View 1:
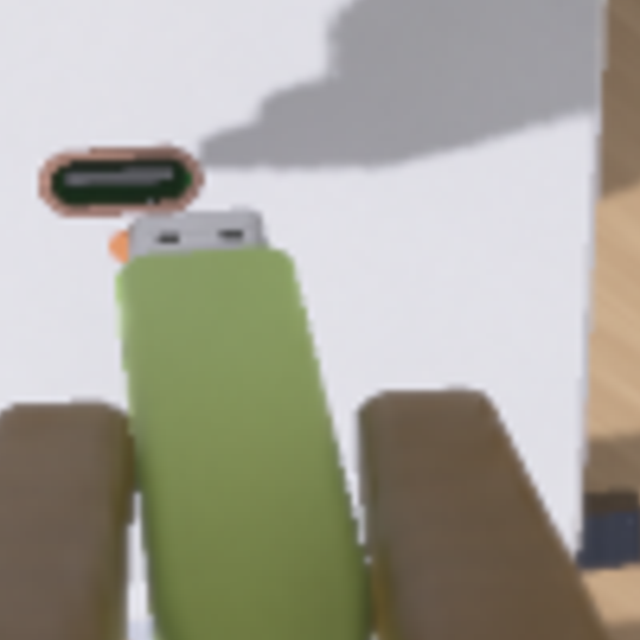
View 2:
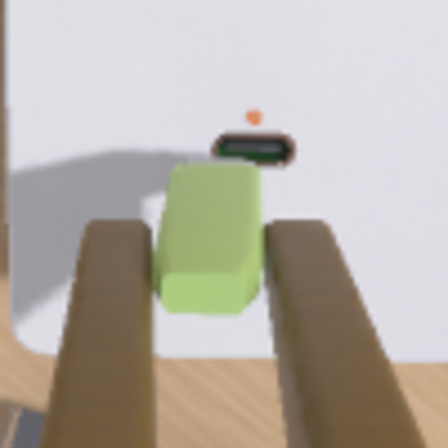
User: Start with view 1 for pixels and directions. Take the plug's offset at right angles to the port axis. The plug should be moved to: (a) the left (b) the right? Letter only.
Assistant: a

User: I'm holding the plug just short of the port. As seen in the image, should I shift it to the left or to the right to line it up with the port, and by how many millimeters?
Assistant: To the left, 4.4 mm

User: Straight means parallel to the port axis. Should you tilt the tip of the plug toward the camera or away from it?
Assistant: away

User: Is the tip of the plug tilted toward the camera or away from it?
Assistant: toward

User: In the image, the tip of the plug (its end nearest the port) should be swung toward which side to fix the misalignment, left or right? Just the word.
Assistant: right

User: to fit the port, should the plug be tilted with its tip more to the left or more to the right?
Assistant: right

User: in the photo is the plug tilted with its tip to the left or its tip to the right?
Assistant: left
